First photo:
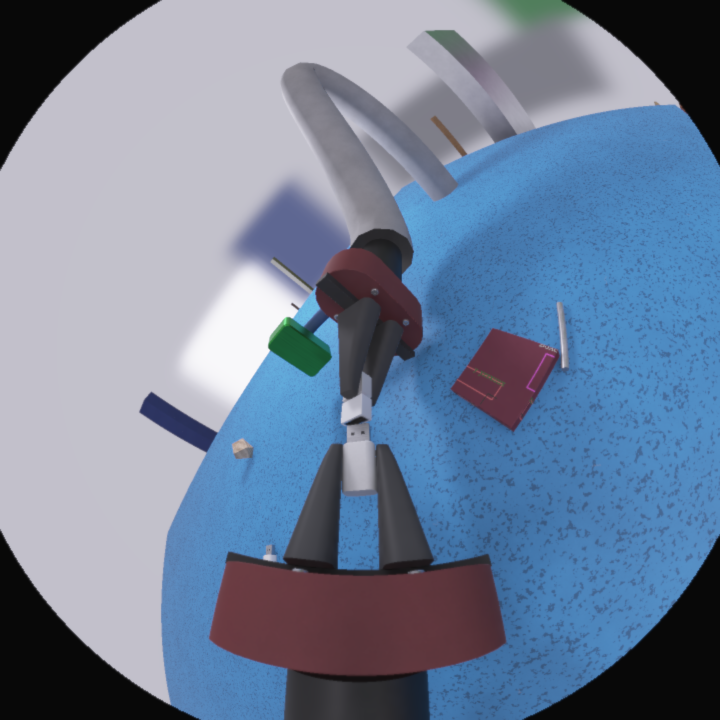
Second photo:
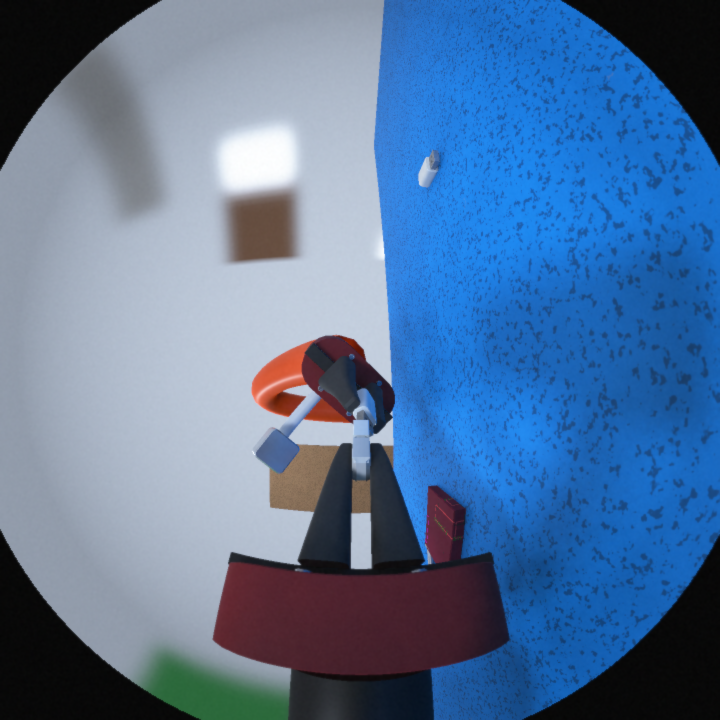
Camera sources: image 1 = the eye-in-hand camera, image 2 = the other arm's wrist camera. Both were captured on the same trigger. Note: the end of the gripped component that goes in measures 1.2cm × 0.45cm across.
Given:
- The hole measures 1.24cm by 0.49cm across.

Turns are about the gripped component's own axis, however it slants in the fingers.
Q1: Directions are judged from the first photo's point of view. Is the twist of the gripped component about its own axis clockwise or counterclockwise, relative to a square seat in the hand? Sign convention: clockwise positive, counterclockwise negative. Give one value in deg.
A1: -14.4
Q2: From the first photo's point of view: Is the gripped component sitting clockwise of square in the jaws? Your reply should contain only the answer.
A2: No
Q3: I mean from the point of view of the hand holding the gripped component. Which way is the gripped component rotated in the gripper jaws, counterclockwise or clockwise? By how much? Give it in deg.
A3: 14.4° counterclockwise
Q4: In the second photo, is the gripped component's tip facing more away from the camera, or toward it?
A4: Toward
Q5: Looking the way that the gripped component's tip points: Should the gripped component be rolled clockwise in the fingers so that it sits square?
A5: Yes
